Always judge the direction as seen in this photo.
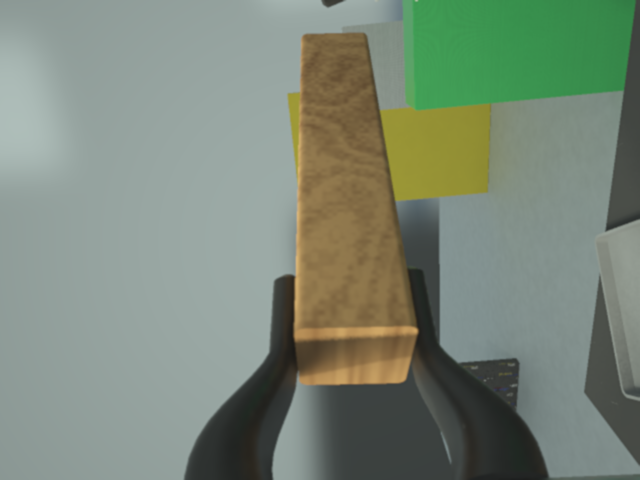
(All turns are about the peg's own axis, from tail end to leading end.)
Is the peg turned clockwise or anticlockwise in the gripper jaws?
Clockwise
